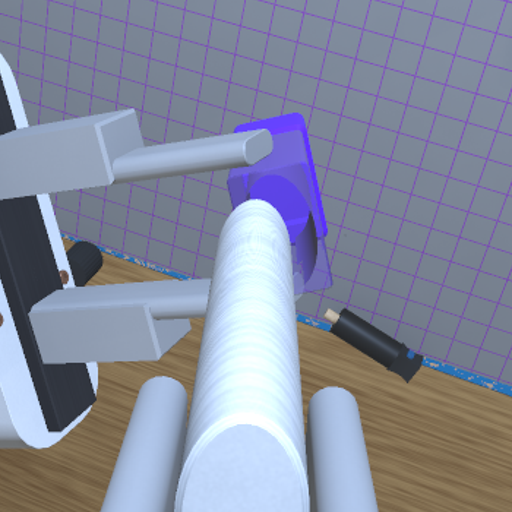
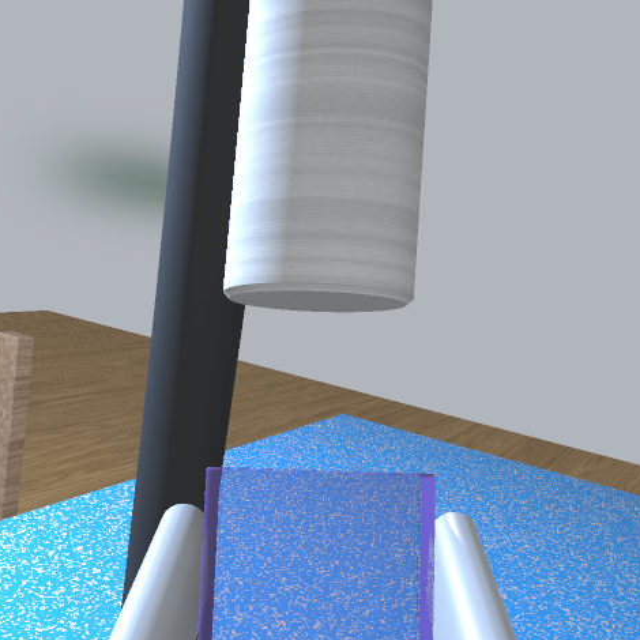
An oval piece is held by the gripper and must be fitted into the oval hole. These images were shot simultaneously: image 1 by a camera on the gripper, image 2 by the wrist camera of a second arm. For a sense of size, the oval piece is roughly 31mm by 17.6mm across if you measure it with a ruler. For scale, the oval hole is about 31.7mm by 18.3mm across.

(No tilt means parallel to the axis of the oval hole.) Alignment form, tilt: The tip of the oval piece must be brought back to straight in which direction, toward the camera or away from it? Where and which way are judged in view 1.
The tip must be brought back 2° away from the camera.
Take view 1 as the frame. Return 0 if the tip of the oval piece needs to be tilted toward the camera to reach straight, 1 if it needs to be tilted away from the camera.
1
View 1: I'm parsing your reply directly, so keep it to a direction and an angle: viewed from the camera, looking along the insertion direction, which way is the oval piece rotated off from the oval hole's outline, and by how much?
clockwise 16°
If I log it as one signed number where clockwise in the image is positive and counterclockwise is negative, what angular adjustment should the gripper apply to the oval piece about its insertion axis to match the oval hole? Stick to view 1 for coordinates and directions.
-16°
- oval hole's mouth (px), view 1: (280, 233)
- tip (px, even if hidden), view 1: (253, 262)
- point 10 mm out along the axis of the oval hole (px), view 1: (280, 244)
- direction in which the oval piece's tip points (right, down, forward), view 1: [0.02, -0.32, 0.95]
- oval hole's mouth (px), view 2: (321, 471)
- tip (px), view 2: (316, 302)
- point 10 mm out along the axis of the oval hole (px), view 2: (323, 409)
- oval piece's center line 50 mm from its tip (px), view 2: (339, 6)
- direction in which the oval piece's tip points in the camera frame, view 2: [-0.07, 0.99, -0.13]
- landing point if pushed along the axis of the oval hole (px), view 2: (310, 470)
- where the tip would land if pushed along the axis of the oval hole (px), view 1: (255, 232)
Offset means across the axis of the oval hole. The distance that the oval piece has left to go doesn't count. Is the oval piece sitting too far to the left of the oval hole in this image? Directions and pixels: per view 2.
Yes
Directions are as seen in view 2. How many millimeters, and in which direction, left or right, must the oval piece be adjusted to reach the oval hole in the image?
1.8 mm, right
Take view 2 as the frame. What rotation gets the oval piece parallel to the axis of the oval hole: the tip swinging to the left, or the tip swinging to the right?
right
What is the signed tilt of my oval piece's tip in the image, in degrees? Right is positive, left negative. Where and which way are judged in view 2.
-2°
